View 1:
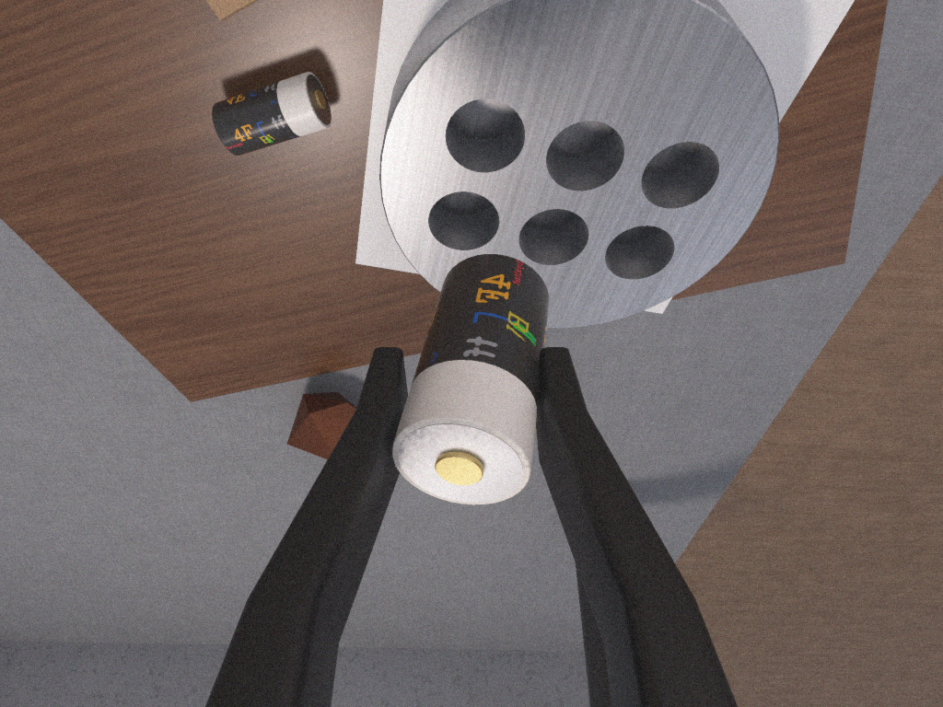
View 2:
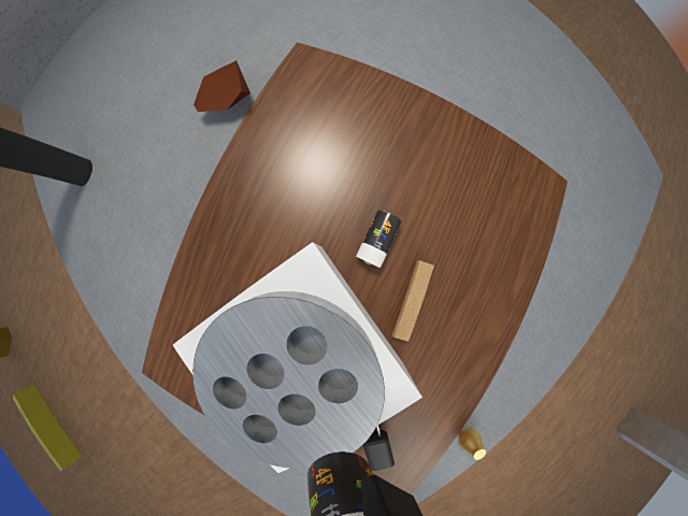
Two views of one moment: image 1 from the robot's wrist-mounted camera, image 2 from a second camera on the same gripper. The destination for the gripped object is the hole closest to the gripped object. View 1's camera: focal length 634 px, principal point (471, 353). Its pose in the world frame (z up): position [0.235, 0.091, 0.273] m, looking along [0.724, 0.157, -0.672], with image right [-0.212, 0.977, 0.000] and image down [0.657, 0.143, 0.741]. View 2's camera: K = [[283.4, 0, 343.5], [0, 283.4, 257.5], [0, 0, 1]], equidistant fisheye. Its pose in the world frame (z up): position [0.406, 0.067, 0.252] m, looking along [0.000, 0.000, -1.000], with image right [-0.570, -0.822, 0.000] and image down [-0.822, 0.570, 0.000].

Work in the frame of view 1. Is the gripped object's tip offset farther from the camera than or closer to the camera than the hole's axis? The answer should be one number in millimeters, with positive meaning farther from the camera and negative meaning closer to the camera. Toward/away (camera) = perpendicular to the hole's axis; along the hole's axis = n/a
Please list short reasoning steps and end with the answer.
View 1: tip at (495, 297), hole at (485, 137)
View 2: tip at (338, 474), hole at (338, 386)
Let g be the gap along the axis, d the offset away from view 1's camera, and s the offset to the right in view 1
s ≈ 1.3 mm
In view 1 it looks 36.7 mm out along the axis: 0.48 g + 0.87 d - 0.01 s = 36.7
In view 2 it looks 38.9 mm out along the axis: 0.44 g - 0.55 d + 0.71 s = 38.9
Solving: g = 82.3 mm, d = -3.2 mm
=> -3.2
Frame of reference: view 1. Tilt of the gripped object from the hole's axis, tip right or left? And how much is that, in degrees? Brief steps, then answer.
Tip at (495, 297)
50 mm back along its center line: (459, 465)
If it were straight, that would be at (501, 479)
The difference has a component of 41.3 px left
At about 5.37 px/mm, that's 41.3 / 5.37 = 7.7 mm
Its rear end leans asin(7.7 / 50) = 9° that way, so its tip points right
=> right, 9°
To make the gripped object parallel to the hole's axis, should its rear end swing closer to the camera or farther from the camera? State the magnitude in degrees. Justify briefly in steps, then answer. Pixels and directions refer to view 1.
If it were straight, the gripped object would be seen about 43° from end-on
It's seen about 39° from end-on
Its rear end leans 43 - 39 = 4° closer to the camera, so its tip points farther from the camera
=> farther, 4°
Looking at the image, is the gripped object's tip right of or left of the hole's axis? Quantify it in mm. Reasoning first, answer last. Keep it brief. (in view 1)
Tip at (495, 297), hole at (485, 137)
Gap along the axis ≈ 82.1 mm
Pushed straight in, it lands at (488, 127)
Its miss has a component of 4.1 px right
Scale that way ≈ 3.03 px/mm
Offset = 4.1 / 3.03 = 1.4 mm
=> right, 1.4 mm
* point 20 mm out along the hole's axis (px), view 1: (486, 170)
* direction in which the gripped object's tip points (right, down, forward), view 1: [0.16, -0.68, 0.71]
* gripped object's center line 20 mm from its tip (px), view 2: (347, 506)
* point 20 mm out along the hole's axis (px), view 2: (337, 400)
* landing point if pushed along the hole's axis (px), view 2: (340, 390)
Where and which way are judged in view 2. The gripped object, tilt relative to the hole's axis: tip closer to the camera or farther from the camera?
farther
